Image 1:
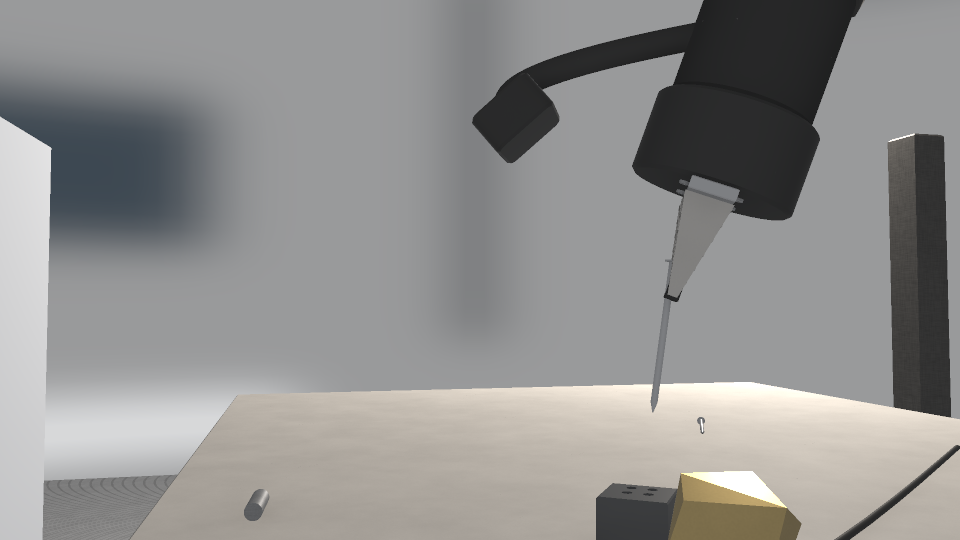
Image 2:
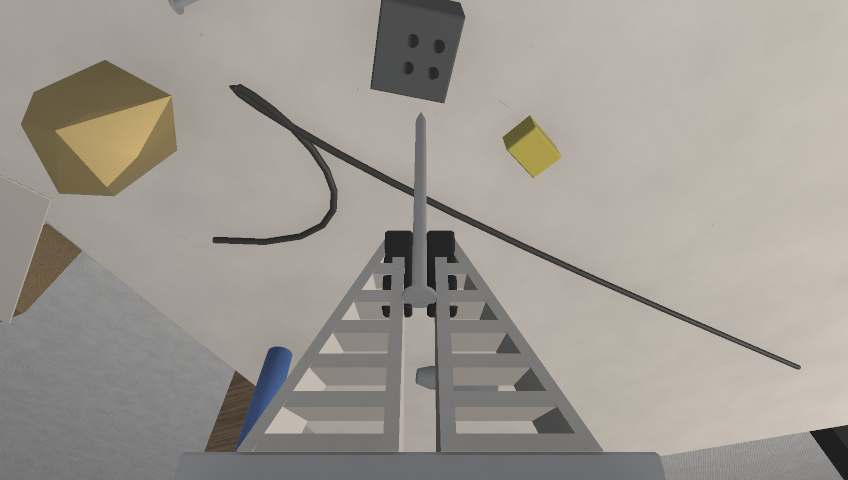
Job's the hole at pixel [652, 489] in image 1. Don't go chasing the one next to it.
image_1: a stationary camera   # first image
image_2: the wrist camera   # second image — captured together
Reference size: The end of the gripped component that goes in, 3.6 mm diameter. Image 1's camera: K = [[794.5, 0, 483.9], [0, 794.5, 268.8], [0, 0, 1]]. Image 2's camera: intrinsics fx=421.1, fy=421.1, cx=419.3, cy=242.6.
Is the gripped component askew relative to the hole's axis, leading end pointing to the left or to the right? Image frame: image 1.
Left
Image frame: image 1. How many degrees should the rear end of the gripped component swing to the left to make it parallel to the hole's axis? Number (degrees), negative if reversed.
8
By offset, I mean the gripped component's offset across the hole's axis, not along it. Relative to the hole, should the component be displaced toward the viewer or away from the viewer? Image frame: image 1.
Away from the viewer
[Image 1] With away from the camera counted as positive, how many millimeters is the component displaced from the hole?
-5 mm
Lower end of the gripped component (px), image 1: [652, 412]
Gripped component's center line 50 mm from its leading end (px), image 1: [665, 315]
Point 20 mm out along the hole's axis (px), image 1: [652, 450]
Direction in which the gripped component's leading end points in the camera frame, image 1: [-0.13, 0.99, -0.01]
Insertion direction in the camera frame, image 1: [0.00, 1.00, -0.04]
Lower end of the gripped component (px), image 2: [421, 112]
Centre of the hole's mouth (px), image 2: [432, 73]
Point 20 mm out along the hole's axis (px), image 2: [434, 90]
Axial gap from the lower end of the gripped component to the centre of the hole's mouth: 40 mm
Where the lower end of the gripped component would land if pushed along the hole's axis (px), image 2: [420, 74]
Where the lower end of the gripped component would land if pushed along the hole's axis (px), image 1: [653, 492]
